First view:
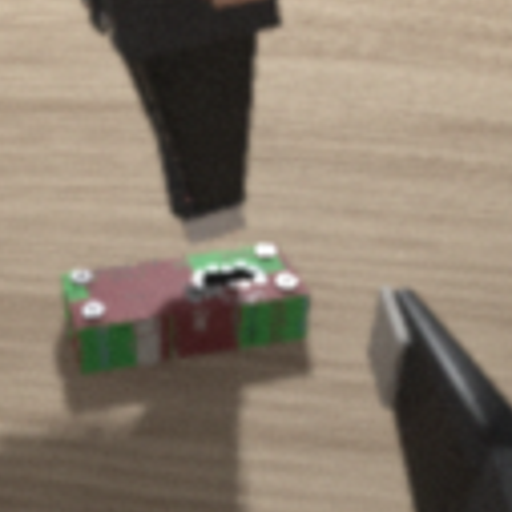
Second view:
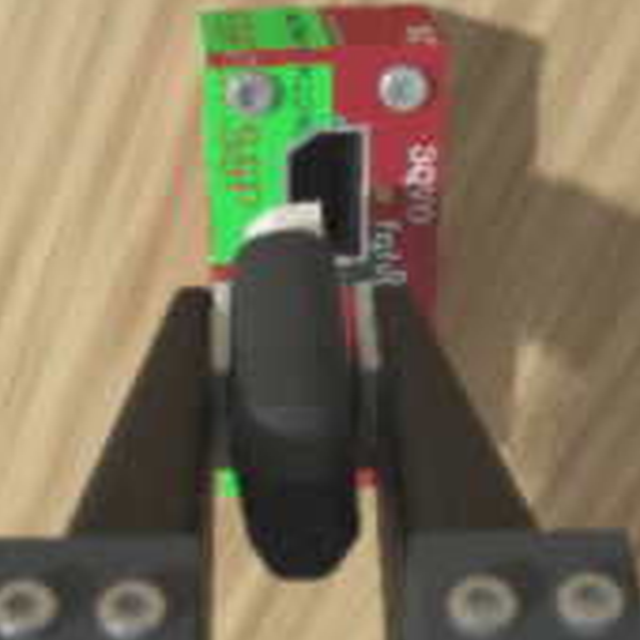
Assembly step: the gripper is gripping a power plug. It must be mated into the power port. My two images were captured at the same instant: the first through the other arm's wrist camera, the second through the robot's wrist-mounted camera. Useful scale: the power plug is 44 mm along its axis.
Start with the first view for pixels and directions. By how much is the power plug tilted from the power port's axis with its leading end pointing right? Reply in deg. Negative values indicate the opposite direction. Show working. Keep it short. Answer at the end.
Leading end at (213,231)
10 mm back along its center line: (208,200)
If it were straight, that would be at (213,200)
The difference has a component of 5.3 px left
At about 3.49 px/mm, that's 5.3 / 3.49 = 1.5 mm
Its back end leans asin(1.5 / 10) = 9° that way, so its leading end points right
Answer: 9

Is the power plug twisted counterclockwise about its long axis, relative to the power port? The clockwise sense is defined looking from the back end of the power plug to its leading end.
yes

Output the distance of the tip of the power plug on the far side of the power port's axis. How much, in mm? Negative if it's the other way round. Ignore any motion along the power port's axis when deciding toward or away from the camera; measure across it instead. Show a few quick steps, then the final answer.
The first view: leading end at (213,231), power port at (227,276)
The second view: leading end at (289,264), power port at (325,196)
Let g be the gap along the axis, d the offset away from the first view's camera, and s the offset to the right in the first view
s ≈ -4.5 mm
In the first view it looks 13.0 mm out along the axis: 0.86 g + 0.52 d + 0.01 s = 13.0
In the second view it looks -6.3 mm across the axis (right is positive): -0.85 d + 0.52 s = -6.3
Solving: g = 12.4 mm, d = 4.7 mm
Answer: 4.7

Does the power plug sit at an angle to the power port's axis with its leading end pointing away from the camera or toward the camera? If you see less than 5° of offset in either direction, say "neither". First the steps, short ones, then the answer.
If it were straight, the power plug would be seen about 62° from end-on
It's seen about 64° from end-on
Its back end leans 64 - 62 = 2° away from the camera, so its leading end points toward the camera
Answer: neither

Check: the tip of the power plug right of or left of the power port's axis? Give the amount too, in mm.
left, 4.5 mm

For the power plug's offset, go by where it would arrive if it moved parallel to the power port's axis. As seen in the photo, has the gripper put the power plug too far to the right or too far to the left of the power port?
It has put it too far to the left.
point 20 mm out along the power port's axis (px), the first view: (228,215)
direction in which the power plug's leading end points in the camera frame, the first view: [0.20, 0.82, 0.54]
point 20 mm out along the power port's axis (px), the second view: (346,271)
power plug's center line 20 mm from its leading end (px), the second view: (293,373)
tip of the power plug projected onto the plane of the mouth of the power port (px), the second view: (280,219)
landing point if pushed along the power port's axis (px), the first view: (212,267)

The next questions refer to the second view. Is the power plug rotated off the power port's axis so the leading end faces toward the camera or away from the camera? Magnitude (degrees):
toward, 7°

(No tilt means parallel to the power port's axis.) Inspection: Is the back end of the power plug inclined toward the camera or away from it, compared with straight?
The back end is inclined 7° away from the camera.
